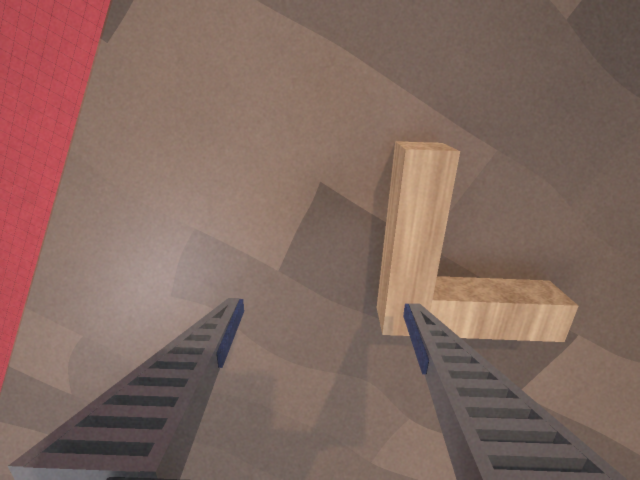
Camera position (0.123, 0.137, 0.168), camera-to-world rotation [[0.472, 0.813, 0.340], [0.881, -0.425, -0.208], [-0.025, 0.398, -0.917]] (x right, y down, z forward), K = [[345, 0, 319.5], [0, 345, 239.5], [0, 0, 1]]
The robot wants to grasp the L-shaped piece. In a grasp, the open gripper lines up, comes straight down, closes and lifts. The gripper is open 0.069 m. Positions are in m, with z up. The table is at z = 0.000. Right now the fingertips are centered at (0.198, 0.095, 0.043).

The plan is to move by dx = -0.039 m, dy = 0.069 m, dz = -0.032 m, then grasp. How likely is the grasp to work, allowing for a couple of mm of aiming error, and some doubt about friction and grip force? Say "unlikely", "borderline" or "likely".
borderline
